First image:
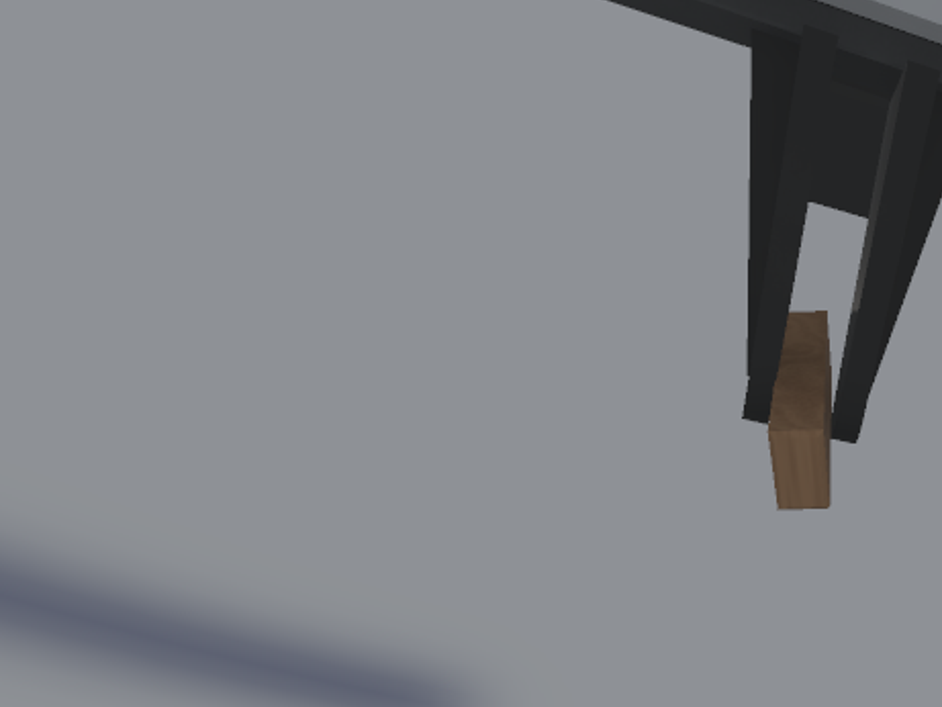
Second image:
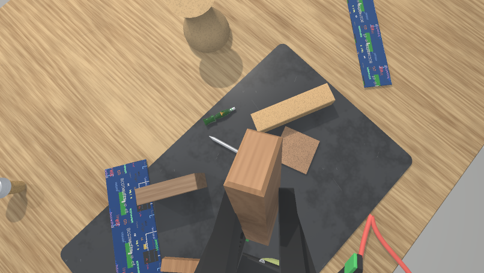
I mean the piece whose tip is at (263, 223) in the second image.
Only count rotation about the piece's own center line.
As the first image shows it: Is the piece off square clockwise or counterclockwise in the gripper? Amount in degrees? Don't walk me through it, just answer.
Counterclockwise, 16.3 degrees
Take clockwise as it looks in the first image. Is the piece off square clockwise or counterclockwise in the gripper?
Counterclockwise
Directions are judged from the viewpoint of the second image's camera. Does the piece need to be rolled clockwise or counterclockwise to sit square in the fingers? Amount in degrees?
Counterclockwise, 16.3 degrees
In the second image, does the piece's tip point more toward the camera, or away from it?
Away
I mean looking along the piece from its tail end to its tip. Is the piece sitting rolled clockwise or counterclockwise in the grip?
Clockwise
